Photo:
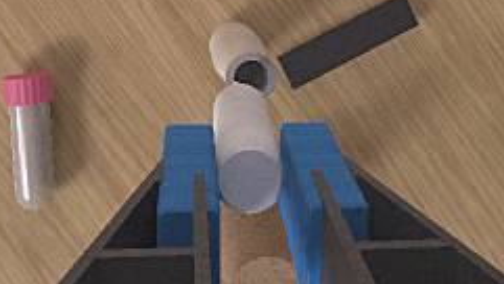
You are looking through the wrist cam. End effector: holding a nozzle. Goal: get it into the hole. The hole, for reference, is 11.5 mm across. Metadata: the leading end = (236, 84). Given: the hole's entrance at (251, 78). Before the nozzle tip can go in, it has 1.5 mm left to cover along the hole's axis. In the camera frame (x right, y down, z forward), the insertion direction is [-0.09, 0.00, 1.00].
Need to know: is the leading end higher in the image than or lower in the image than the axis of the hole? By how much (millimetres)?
Lower, 1.7 mm

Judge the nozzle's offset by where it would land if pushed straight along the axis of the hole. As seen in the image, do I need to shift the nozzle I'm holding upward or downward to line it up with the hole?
upward

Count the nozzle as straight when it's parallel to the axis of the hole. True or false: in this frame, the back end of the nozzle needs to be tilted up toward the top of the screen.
True

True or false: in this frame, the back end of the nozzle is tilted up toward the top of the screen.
False

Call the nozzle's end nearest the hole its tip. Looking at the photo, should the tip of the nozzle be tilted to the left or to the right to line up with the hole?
To the left.

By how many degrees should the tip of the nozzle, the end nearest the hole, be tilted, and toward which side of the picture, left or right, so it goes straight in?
2° to the left

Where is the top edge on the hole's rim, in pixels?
(251, 60)

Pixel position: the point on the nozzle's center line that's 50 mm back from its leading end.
(242, 127)

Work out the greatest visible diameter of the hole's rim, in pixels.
36 px

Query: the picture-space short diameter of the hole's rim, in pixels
35 px

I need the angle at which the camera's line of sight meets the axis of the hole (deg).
9°

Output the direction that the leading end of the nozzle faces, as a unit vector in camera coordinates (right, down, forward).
[-0.06, -0.07, 1.00]

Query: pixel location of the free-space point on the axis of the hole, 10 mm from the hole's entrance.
(254, 82)

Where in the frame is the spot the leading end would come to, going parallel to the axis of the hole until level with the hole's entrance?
(236, 83)
